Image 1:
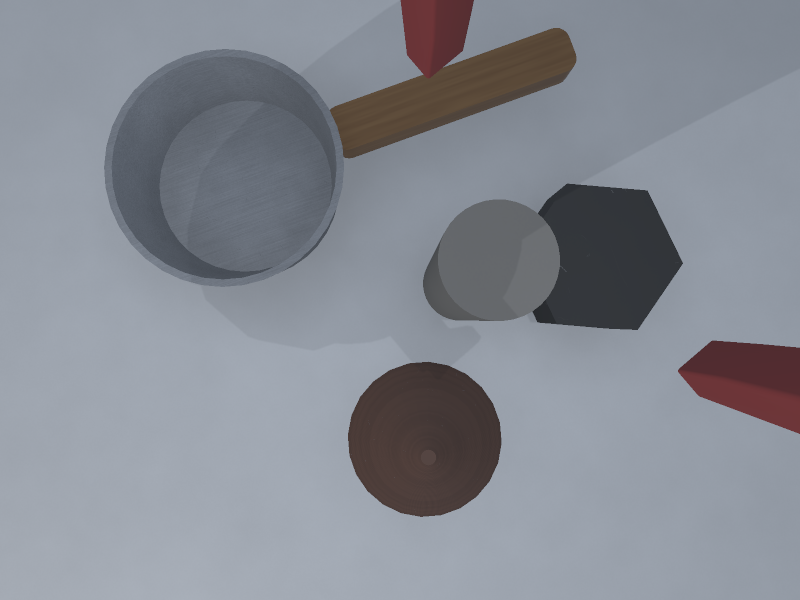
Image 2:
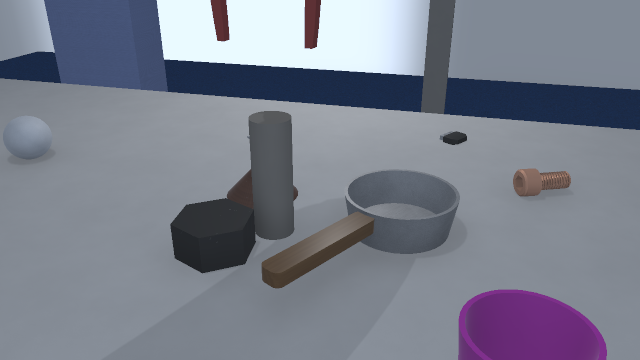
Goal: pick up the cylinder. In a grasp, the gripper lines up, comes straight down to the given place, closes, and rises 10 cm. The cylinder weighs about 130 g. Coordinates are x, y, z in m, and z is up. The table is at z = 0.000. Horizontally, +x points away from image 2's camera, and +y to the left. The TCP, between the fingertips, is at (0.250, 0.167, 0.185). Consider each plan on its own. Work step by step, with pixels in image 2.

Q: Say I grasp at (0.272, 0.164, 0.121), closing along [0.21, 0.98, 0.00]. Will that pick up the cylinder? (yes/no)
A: Open fingertips: (234, 106) and (313, 111)
Their height above the table: 0.121 m
Way in: clear.
Between the pads: nothing. They close 0.003 m short of it.
Answer: no

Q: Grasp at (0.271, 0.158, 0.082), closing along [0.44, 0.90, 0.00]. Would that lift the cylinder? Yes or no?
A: Open fingertips: (247, 141) and (316, 153)
Their height above the table: 0.082 m
Way in: clear.
The fingers overlap it by 0.036 m from their tips.
They meet a corner or a slope.
That's too steep for friction to hold.
Answer: No

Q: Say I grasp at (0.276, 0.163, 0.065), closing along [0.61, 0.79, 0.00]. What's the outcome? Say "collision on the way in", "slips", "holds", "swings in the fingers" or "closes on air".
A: Open fingertips: (249, 152) and (307, 170)
Their height above the table: 0.065 m
Way in: clear.
The fingers overlap it by 0.053 m from their tips.
They meet a corner or a slope.
That's too steep for friction to hold.
Answer: slips
